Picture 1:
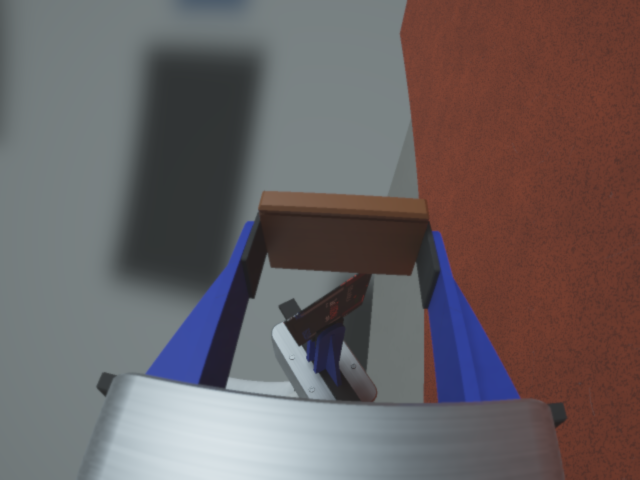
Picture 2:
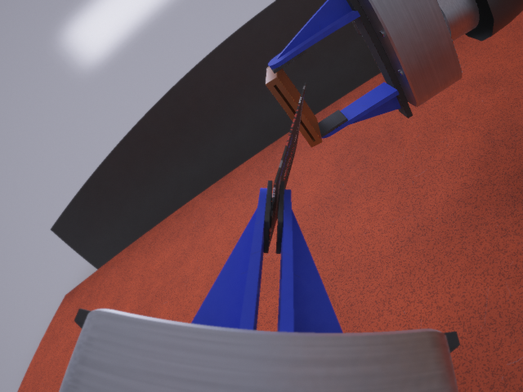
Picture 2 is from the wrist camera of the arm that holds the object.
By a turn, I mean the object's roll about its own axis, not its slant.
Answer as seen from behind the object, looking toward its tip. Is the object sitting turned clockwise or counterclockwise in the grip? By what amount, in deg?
2° clockwise
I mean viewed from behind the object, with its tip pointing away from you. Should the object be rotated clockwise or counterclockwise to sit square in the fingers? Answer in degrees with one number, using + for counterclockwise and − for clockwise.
2
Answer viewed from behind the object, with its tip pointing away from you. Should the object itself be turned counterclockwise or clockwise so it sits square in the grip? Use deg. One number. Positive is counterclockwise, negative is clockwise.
2
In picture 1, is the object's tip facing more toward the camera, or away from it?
Toward
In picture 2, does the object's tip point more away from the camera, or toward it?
Away
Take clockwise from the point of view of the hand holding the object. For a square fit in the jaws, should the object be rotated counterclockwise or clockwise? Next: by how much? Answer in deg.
2° counterclockwise
